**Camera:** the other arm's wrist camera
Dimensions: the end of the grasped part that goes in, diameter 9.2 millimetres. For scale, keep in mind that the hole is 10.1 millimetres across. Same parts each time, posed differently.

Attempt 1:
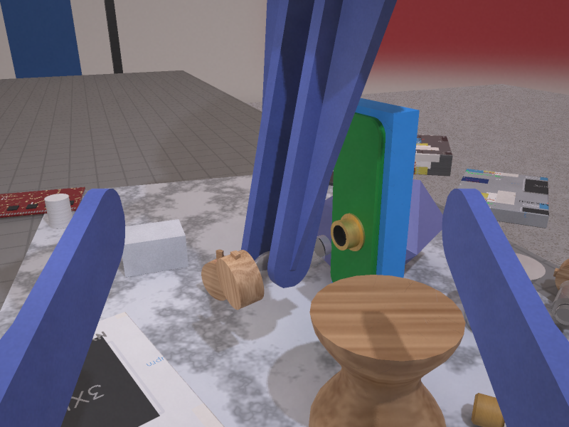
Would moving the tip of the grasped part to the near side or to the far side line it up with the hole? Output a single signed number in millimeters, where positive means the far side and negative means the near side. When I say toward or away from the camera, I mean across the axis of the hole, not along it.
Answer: 0

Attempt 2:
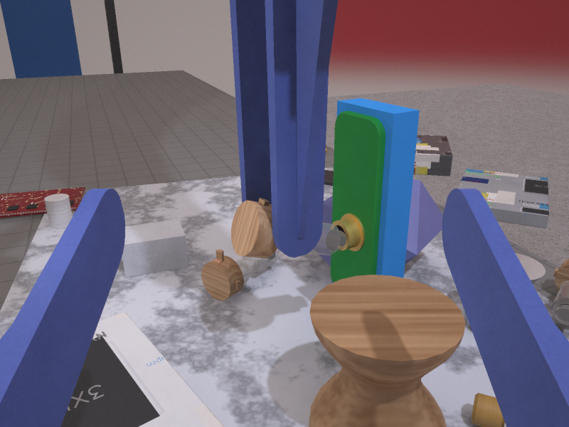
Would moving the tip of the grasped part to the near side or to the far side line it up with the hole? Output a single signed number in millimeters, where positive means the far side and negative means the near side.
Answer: 4

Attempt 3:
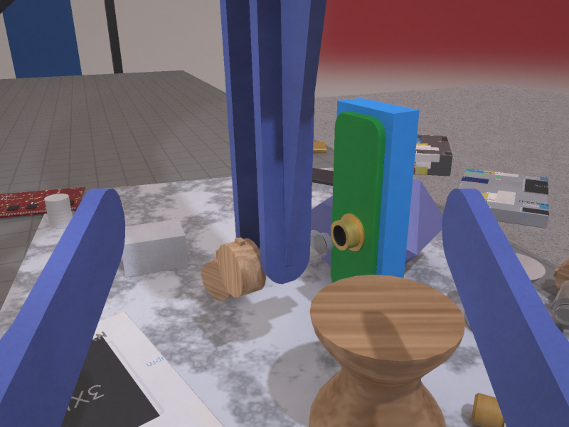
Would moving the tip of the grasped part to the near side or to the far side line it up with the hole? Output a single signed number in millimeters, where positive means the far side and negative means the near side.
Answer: -1

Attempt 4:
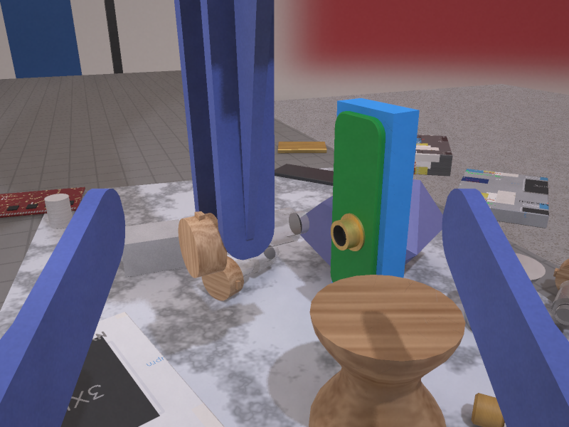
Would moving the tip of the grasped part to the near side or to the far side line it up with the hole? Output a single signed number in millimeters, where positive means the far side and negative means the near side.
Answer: 15

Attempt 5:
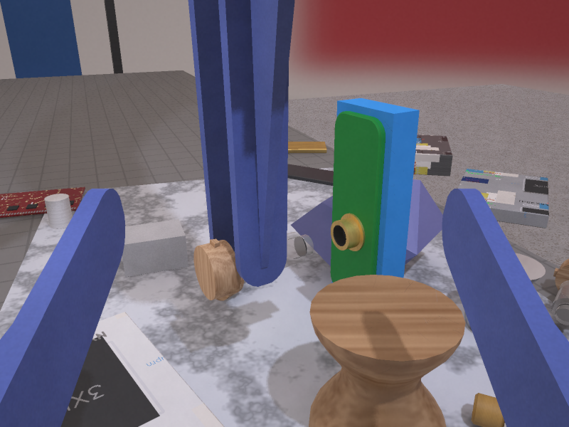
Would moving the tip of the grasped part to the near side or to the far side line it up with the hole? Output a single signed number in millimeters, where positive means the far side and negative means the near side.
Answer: 0
